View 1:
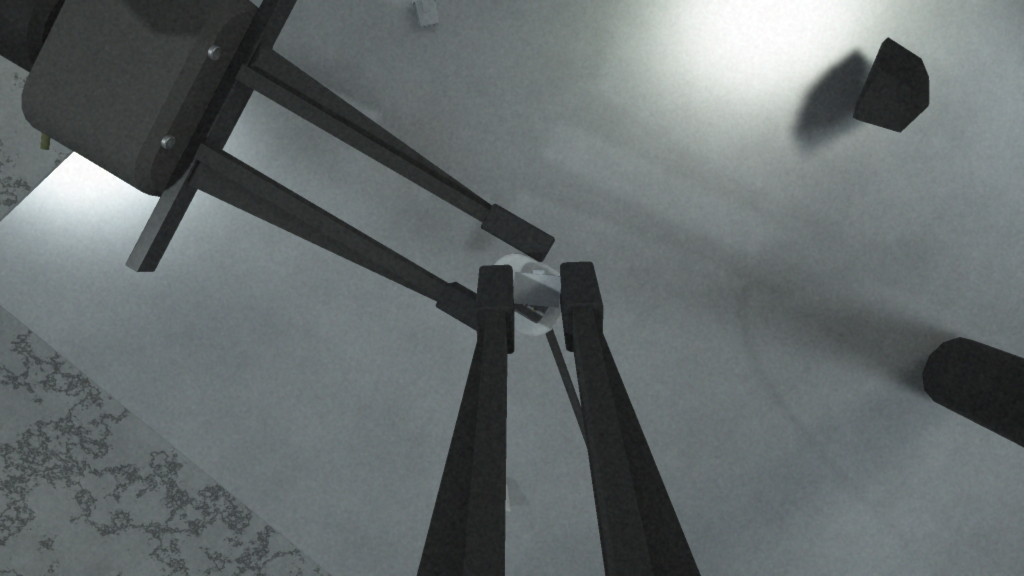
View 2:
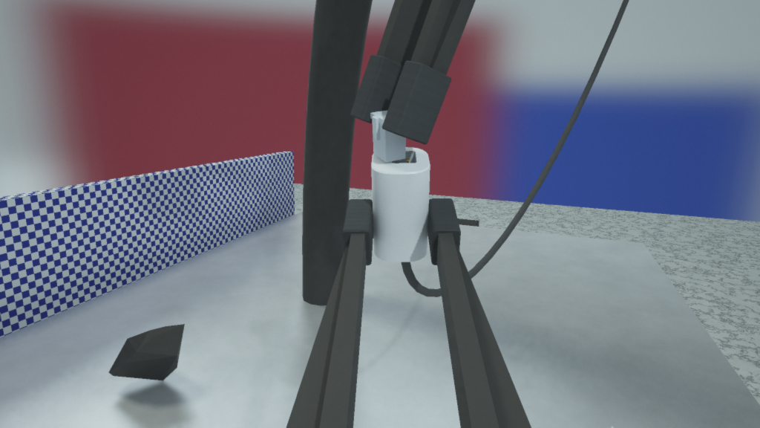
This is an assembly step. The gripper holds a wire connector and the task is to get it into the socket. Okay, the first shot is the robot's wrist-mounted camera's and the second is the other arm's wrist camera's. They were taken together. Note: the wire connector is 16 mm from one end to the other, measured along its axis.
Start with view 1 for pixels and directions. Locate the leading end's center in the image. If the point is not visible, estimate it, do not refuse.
(536, 286)
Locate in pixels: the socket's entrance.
(527, 302)
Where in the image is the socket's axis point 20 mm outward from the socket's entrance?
(525, 307)
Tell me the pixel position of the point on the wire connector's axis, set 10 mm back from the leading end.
(536, 288)
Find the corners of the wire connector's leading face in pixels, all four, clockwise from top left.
(518, 271), (556, 274), (553, 301), (515, 298)
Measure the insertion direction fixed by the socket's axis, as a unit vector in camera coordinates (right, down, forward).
[0.07, -0.05, 1.00]
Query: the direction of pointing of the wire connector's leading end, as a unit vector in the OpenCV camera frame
[0.02, -0.07, 1.00]
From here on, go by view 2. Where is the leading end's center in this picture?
(389, 156)
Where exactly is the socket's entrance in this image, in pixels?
(404, 156)
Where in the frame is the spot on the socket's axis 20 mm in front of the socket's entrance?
(404, 104)
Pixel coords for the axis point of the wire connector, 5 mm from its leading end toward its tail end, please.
(389, 143)
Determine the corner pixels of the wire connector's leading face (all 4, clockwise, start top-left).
(372, 153), (392, 150), (406, 159), (385, 162)
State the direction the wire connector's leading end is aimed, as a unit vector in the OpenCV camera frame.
[0.03, 0.90, 0.43]
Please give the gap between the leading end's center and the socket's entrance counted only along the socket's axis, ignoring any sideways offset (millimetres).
0.4
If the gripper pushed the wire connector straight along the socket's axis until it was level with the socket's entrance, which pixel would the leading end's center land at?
(389, 157)
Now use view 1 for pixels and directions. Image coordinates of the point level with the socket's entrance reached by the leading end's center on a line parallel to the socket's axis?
(536, 286)
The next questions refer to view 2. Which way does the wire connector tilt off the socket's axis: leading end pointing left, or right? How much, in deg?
0.7° right
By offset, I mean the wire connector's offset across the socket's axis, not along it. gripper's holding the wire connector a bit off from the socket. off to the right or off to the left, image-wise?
to the left
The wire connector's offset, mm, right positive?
-5.6 mm
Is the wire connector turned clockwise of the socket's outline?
No.
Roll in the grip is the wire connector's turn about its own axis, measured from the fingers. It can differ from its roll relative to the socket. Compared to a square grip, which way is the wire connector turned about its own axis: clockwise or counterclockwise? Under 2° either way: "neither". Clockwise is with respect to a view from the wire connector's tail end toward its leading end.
clockwise
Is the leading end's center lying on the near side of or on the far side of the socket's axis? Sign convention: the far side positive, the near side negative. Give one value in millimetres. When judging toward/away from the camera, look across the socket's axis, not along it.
-0.3
